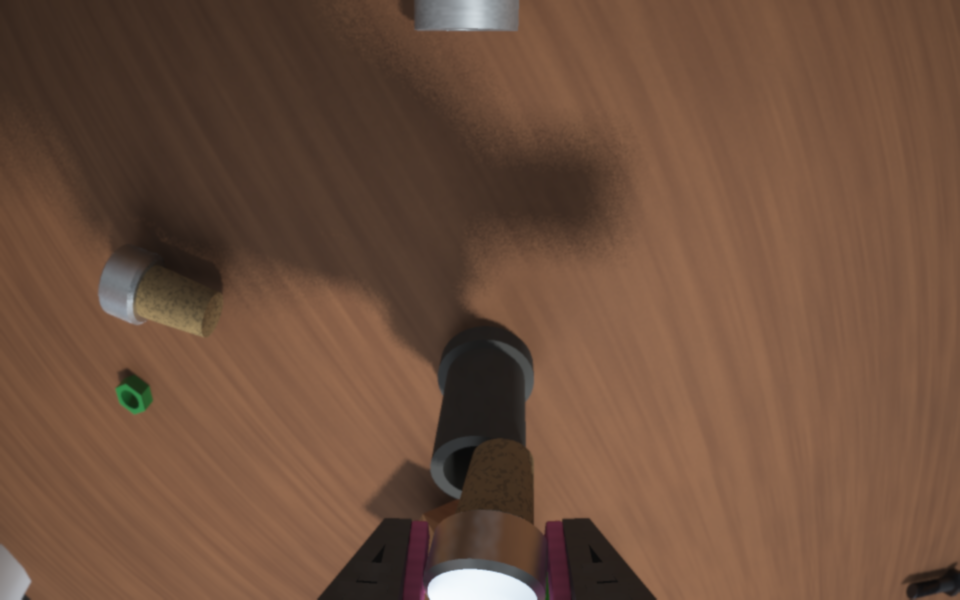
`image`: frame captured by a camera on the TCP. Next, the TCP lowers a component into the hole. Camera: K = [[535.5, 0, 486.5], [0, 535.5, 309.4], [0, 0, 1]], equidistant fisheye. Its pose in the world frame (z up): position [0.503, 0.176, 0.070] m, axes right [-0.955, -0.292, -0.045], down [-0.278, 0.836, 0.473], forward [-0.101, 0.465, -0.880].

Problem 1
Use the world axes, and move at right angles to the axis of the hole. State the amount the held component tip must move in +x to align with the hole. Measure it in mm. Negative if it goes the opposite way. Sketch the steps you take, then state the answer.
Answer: Move right ≈ -4.2 mm, along [-0.97, -0.26, 0.00]
Move away from the camera ≈ 3.5 mm, along [-0.26, 0.97, 0.00]
x: -4.2 × -0.97 + 3.5 × -0.26 = 3.2 mm
So: 3.2
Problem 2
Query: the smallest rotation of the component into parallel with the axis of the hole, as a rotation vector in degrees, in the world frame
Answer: [2, -4, 0]
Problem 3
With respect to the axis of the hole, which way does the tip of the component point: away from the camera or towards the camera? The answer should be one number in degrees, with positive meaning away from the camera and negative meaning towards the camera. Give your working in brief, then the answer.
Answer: If it were straight, the component would be seen about 44° from end-on
It's seen about 45° from end-on
Its back end leans 45 - 44 = 1° away from the camera, so its tip points towards the camera
So: -1
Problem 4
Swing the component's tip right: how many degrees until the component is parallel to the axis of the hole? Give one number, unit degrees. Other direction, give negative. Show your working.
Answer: Tip at [503, 461]
20 mm back along its center line: [488, 556]
If it were straight, that would be at [499, 556]
The difference has a component of 11.0 px left
At about 7.0 px/mm, that's 11.0 / 7.0 = 1.6 mm
Its back end leans asin(1.6 / 20) = 5° that way, so its tip points right
So: -5
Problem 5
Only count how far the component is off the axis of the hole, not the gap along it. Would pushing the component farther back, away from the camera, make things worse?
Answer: No
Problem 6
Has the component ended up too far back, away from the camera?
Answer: No
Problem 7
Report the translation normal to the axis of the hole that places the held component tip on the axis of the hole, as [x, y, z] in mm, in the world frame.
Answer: [3.2, 4.4, 0.0]
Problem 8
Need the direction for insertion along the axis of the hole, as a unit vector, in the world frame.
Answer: [0.00, 0.00, -1.00]
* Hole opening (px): [478, 471]
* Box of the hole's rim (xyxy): [443, 445, 513, 494]
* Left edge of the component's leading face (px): [472, 457]
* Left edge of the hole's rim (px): [443, 469]
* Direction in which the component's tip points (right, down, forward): [0.12, -0.48, 0.87]
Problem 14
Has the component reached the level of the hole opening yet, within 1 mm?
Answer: Yes
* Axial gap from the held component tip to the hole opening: 0.6 mm
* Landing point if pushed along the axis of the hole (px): [503, 458]
